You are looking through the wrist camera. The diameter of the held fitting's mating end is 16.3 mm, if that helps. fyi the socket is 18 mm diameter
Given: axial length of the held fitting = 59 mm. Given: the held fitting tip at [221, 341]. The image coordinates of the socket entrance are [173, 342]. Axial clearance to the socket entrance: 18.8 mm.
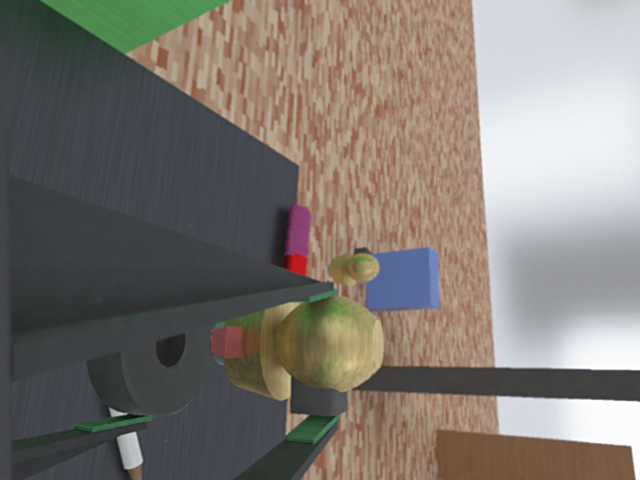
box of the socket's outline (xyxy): [157, 318, 187, 367]
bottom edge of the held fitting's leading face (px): [220, 363]
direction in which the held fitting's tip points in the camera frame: [-0.94, 0.06, 0.33]
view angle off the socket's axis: 54 degrees
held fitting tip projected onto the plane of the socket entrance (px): [178, 340]
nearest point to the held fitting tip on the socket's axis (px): [216, 343]
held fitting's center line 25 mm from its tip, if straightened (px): [284, 343]

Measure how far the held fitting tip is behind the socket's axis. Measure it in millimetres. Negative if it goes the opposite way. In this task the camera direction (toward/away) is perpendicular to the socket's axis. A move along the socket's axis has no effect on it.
3

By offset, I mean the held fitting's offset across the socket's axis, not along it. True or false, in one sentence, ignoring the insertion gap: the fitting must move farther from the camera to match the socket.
False, it must not move farther from the camera.

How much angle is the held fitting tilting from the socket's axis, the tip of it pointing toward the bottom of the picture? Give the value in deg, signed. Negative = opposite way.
1

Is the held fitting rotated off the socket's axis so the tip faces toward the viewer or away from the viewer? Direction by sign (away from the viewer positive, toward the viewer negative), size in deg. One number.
0

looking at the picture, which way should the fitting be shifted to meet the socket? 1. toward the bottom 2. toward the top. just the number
1

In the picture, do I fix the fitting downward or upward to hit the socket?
Fix it downward in the picture.
